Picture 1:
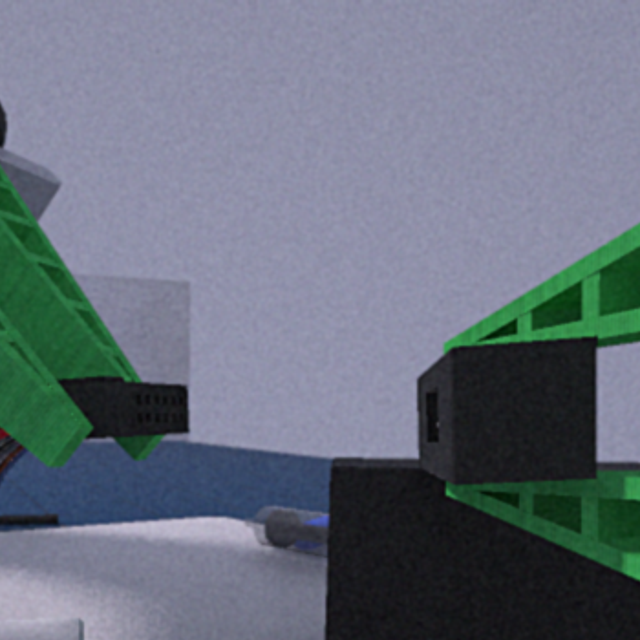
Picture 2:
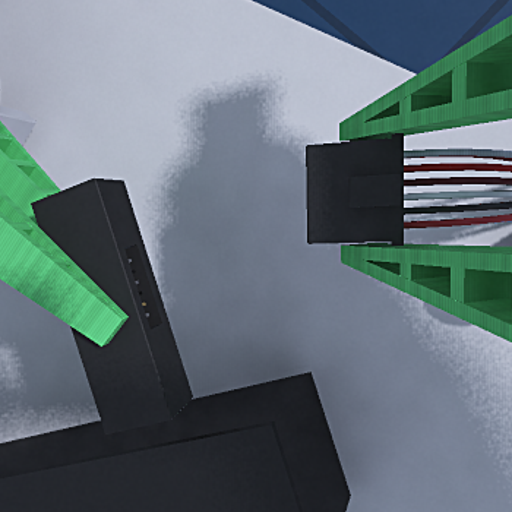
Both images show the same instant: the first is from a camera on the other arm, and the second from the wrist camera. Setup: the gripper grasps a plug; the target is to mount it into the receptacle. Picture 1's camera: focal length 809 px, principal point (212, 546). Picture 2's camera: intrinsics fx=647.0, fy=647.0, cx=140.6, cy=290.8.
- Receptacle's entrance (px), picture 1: (432, 416)
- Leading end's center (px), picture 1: (161, 409)
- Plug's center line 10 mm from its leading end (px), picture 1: (103, 412)
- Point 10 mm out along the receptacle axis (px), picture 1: (362, 420)
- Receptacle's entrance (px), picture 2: (143, 286)
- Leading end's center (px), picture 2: (309, 195)
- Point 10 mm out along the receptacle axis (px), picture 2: (185, 273)
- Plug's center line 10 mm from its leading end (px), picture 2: (364, 192)
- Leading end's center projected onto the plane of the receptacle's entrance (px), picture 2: (128, 256)
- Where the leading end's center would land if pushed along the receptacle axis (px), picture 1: (436, 391)
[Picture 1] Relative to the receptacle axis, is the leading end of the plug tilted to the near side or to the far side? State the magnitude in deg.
16 deg to the near side
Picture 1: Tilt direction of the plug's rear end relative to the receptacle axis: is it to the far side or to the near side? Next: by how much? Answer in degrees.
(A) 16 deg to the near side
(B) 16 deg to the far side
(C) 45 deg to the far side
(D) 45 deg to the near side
B
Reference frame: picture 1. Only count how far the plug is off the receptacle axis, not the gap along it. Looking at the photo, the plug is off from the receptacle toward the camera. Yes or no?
Yes
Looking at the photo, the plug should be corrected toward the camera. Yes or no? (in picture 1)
No
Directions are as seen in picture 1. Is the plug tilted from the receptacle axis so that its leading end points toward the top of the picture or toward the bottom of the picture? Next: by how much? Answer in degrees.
1 deg down
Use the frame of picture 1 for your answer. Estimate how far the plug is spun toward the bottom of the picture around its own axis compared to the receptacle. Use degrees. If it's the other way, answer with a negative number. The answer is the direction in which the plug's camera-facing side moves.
1
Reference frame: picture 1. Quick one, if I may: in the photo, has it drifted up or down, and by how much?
Up, 4 mm
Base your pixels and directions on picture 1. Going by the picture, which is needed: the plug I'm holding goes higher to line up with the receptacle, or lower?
lower
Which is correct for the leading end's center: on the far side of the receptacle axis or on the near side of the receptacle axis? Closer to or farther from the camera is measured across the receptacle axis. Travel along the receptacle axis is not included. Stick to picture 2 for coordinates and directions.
Near side
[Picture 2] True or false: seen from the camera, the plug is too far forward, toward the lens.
True
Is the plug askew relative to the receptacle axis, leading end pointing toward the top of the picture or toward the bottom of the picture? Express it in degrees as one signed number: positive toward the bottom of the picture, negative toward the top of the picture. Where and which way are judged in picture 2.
-16
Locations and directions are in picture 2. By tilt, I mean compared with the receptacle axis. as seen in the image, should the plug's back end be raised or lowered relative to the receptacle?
it should be raised.
